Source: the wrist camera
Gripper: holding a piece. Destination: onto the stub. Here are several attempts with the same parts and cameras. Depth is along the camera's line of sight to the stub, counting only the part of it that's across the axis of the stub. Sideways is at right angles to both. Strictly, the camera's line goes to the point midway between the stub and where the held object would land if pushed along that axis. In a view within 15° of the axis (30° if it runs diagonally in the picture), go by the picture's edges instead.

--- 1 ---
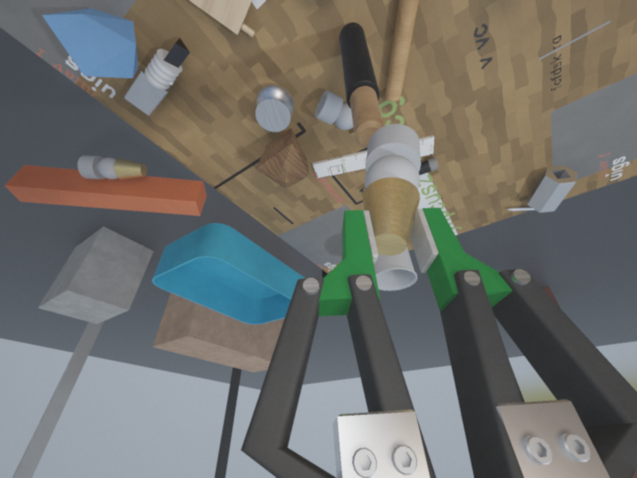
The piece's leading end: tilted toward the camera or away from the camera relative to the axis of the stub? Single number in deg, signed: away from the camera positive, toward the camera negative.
+5

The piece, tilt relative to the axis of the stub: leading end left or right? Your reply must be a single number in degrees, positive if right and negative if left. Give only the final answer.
+10

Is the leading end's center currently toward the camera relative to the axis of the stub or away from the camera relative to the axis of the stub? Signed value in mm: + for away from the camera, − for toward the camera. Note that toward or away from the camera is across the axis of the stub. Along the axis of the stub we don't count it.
+3.8

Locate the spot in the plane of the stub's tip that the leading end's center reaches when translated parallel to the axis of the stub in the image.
[390, 137]

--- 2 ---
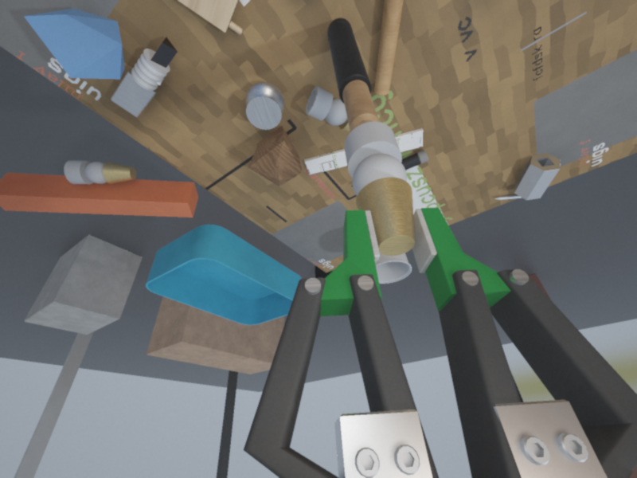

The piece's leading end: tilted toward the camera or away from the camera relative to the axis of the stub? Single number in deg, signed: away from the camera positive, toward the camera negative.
0

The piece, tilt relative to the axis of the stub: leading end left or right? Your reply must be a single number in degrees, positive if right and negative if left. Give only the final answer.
0

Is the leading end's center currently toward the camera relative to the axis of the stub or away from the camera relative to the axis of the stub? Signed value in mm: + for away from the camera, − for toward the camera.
0.0

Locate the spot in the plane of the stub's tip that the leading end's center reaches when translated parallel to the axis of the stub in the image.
[365, 129]

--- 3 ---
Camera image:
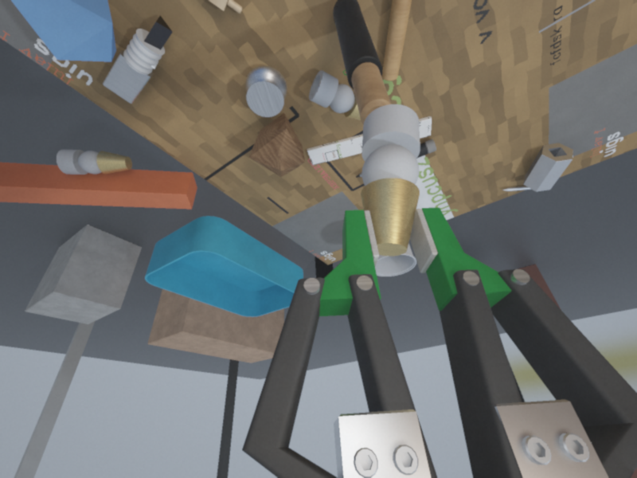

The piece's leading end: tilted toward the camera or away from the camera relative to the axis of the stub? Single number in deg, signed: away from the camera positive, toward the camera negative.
-6

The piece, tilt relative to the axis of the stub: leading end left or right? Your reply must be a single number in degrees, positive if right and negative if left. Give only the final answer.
+13

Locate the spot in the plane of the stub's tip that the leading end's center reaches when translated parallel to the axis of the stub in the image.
[386, 115]

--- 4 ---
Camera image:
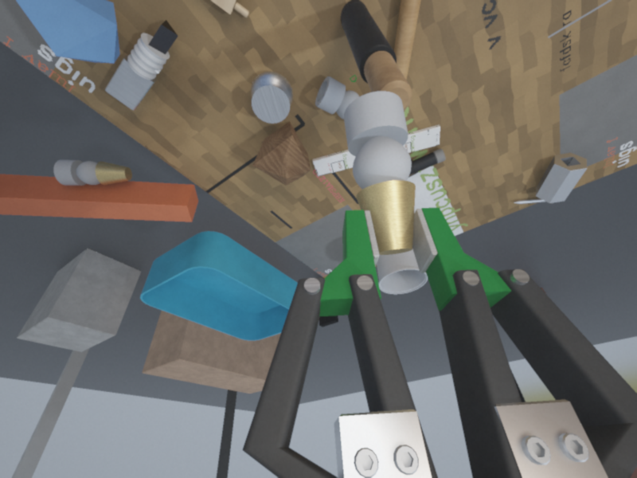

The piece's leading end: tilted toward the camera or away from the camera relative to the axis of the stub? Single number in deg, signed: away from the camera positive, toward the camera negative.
-25

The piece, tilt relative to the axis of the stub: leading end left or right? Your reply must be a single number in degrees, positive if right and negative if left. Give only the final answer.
+11

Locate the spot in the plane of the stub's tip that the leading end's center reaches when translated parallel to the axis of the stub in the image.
[370, 105]

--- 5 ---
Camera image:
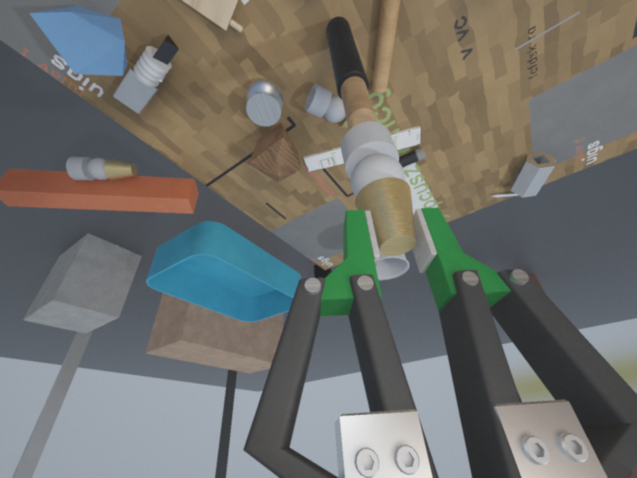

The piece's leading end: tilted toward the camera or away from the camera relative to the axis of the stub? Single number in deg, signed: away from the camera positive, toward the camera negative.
-1

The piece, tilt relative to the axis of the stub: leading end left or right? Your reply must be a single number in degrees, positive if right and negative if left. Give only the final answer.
-2

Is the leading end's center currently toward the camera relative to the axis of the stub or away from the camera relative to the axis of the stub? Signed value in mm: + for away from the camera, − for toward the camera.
-1.4

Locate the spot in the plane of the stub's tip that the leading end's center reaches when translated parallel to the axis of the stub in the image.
[360, 122]
